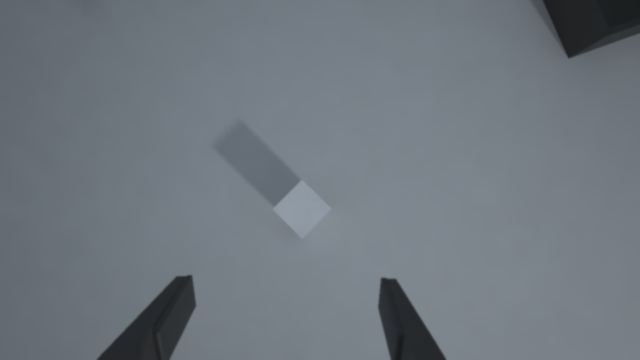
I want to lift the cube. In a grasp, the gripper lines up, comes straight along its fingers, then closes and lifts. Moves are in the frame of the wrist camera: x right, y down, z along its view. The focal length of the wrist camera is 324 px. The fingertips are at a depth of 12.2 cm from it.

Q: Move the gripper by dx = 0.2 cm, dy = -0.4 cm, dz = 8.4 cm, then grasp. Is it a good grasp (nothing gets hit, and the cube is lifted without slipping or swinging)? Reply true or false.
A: false

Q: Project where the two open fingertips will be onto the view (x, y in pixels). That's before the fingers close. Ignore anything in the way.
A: (248, 238) and (357, 239)

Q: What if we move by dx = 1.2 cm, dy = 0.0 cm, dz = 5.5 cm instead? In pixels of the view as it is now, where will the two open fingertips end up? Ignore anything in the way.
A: (256, 255) and (382, 257)
